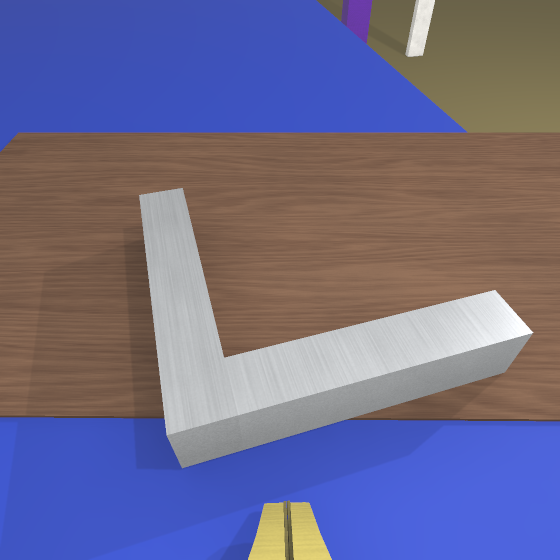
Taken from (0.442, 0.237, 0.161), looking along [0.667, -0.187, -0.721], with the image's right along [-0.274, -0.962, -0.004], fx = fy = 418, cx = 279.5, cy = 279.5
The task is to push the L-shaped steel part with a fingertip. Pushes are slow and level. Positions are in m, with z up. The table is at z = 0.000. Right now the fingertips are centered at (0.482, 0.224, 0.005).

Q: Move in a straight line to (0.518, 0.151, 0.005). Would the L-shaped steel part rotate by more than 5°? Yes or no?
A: Yes

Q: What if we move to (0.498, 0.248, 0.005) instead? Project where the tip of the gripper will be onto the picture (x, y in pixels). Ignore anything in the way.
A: (208, 482)
